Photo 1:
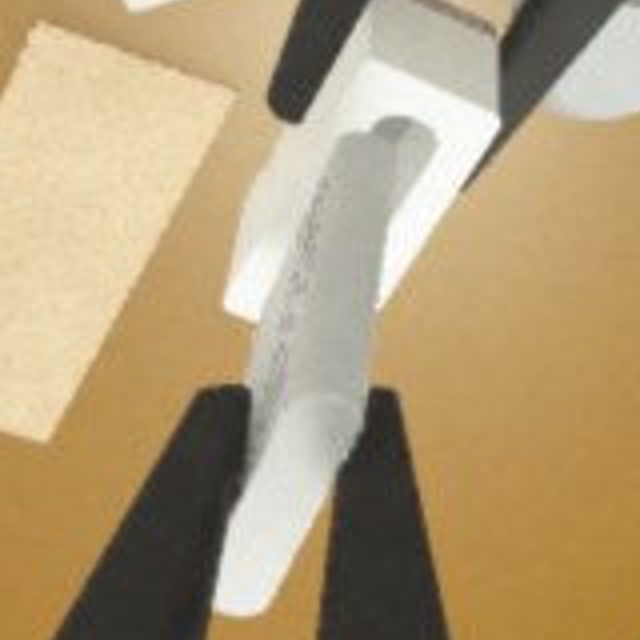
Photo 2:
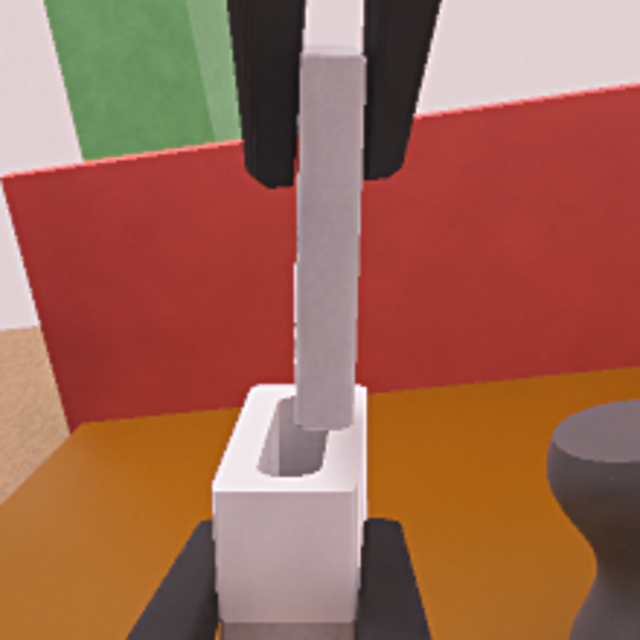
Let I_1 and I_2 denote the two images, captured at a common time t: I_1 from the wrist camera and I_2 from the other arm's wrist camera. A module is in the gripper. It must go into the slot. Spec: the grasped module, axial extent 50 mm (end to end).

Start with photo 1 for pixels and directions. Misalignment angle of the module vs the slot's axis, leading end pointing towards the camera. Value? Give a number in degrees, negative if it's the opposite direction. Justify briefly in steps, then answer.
If it were straight, the module would be seen about 38° from end-on
It's seen about 36° from end-on
Its tail end leans 38 - 36 = 2° nearer to the camera, so its leading end points further from the camera
=> -2
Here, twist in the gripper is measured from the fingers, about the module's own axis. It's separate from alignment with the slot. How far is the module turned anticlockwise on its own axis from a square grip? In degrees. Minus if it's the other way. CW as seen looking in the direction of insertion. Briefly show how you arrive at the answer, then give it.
Across its leading end, its midline runs from (297, 225) to (356, 247)
Square in the fingers, that would run from (296, 235) to (358, 237)
So it's rolled about 22° clockwise
=> -22
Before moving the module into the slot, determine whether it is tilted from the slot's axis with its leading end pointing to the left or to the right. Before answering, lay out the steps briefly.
Leading end at (327, 236)
30 mm back along its center line: (298, 387)
If it were straight, that would be at (308, 394)
The difference has a component of 10.1 px to the left
At about 8.71 px/mm, that's 10.1 / 8.71 = 1.2 mm
Its tail end leans asin(1.2 / 30) = 2° that way, so its leading end points to the right
=> Right
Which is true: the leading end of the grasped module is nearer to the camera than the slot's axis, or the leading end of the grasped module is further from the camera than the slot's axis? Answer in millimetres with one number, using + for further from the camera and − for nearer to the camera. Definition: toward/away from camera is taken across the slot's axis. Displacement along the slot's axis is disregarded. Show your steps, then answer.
Photo 1: leading end at (327, 236), slot at (356, 217)
Photo 2: leading end at (321, 390), slot at (297, 432)
Let g be the gap along the axis, d the offset away from photo 1's camera, and s the offset to the right in photo 1
s ≈ -3.5 mm
In photo 1 it looks 2.9 mm out along the axis: 0.6 g + 0.8 d + 0.01 s = 2.9
In photo 2 it looks 6.2 mm out along the axis: 0.94 g + 0.33 d - 0.09 s = 6.2
Solving: g = 6.7 mm, d = -1.4 mm
=> -1.4
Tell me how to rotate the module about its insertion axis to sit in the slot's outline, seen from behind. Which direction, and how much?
Clockwise, 5 degrees
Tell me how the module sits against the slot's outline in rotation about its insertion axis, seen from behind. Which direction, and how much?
Counterclockwise, 5 degrees
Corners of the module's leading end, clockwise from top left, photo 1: (345, 121), (406, 144), (310, 341), (254, 321)
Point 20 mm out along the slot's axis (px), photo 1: (346, 313)
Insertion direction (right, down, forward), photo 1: [0.00, -0.59, 0.81]
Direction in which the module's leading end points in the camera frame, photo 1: [0.03, -0.56, 0.83]
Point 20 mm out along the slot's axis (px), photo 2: (294, 305)
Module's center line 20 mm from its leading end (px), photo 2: (324, 260)
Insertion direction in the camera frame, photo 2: [0.00, 0.95, 0.31]
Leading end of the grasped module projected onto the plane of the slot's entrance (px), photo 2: (322, 432)
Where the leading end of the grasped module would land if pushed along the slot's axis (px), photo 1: (330, 206)
